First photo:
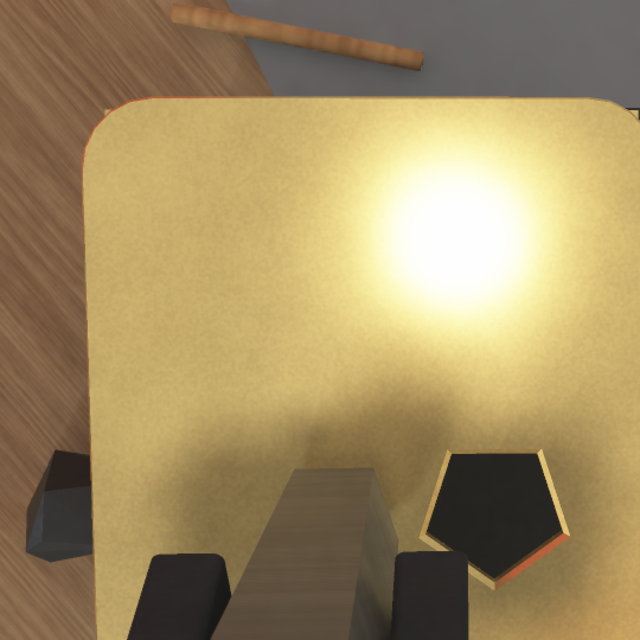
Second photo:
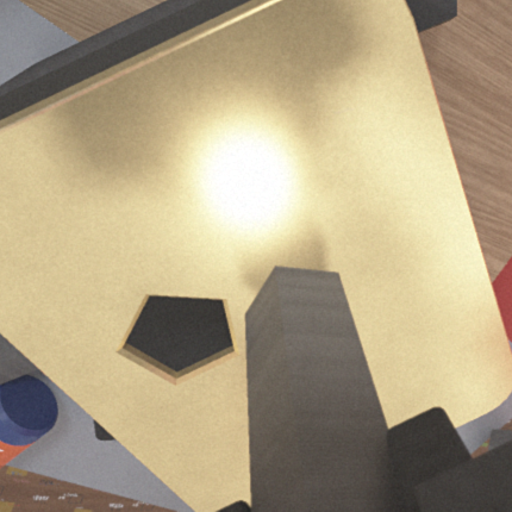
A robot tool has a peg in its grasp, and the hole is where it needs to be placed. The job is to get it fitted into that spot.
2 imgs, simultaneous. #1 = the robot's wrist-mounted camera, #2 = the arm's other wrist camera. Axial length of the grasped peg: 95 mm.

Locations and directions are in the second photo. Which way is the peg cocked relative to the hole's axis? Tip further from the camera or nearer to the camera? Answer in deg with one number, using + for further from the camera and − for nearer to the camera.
-1
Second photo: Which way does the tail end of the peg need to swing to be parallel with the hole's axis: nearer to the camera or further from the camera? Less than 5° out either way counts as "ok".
ok
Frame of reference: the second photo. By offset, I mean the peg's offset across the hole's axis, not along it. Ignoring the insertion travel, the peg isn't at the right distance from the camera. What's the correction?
Move it farther from the camera.
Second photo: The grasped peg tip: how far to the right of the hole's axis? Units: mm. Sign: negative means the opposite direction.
26
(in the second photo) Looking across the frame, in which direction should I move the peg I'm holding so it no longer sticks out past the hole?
To the left.
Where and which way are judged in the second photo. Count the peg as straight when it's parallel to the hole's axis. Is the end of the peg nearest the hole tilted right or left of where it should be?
right
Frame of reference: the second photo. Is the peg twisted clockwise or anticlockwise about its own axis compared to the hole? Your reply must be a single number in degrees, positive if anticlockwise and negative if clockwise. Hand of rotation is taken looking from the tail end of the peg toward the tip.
0
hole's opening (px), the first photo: (494, 513)
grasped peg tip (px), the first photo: (334, 521)
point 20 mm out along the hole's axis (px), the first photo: (498, 544)
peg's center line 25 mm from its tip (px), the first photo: (323, 565)
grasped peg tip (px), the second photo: (298, 304)
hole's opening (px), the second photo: (181, 338)
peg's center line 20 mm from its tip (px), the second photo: (310, 372)
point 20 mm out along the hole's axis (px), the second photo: (177, 406)
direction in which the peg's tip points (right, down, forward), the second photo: [-0.18, -0.49, 0.85]
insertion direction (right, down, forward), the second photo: [-0.22, -0.47, 0.85]
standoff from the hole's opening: 7 mm
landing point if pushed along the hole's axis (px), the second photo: (293, 287)
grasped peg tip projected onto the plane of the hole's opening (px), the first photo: (339, 511)
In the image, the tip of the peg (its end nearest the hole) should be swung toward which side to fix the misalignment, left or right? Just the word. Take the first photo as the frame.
right
